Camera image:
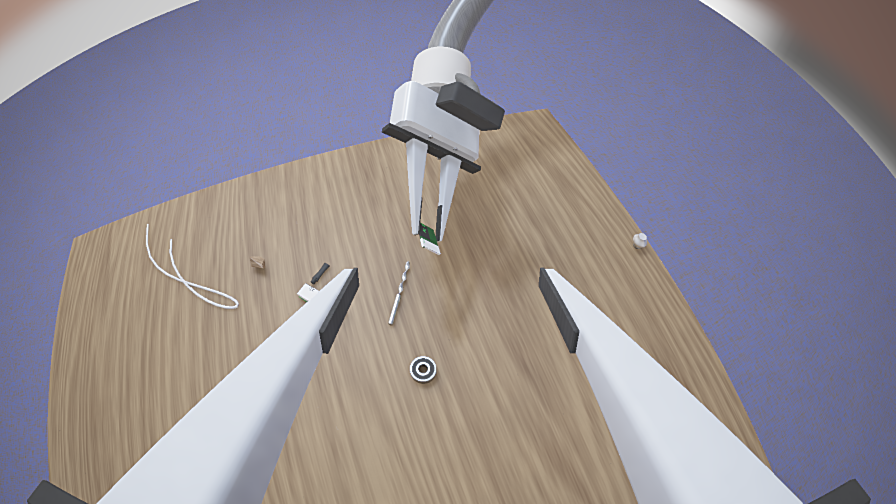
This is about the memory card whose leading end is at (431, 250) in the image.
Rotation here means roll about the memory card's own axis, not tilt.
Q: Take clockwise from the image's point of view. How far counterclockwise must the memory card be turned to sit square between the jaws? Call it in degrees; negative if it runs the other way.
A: 10
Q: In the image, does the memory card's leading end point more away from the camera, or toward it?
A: toward
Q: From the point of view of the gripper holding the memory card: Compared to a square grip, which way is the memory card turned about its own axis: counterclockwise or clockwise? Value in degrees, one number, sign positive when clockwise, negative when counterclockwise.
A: -10
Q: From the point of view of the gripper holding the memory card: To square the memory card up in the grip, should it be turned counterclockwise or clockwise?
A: clockwise
